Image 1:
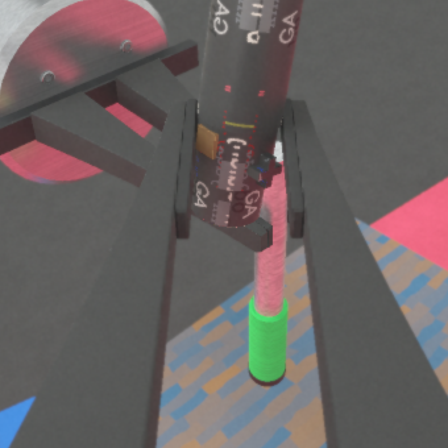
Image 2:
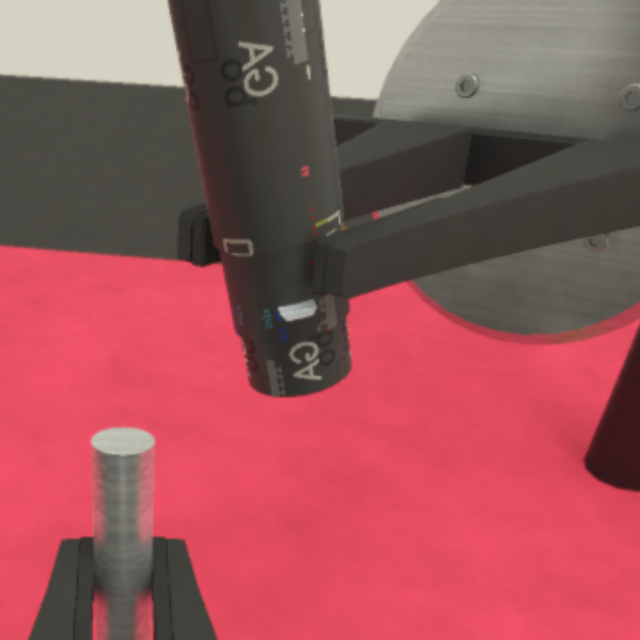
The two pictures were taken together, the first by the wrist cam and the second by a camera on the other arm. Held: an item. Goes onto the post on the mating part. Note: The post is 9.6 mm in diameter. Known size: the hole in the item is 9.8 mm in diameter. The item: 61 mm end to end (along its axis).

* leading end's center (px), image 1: (225, 207)
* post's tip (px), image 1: (272, 151)
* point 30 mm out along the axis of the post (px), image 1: (274, 56)
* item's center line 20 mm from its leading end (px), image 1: (237, 130)
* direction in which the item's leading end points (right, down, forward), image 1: [-0.14, 0.93, 0.34]
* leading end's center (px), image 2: (299, 373)
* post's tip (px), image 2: (123, 440)
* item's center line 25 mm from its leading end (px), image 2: (276, 219)
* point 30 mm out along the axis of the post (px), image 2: (123, 238)
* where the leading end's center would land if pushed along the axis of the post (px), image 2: (296, 406)
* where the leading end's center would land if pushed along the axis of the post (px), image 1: (225, 226)

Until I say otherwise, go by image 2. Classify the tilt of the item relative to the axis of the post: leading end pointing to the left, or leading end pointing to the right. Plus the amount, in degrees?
13 degrees right

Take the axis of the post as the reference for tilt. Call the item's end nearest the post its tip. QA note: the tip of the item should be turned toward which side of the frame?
Left

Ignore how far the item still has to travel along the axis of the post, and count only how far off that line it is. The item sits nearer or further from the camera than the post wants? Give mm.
Further, 15.7 mm.

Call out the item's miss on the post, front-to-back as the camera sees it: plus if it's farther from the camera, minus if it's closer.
+15.7 mm

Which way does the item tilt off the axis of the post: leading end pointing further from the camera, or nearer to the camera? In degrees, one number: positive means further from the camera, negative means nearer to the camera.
+4

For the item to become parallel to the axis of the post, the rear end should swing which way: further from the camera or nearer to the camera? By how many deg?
4 degrees further

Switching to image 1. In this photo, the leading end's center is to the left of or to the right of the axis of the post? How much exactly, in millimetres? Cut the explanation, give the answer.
11.7 mm left

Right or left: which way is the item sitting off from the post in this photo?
left
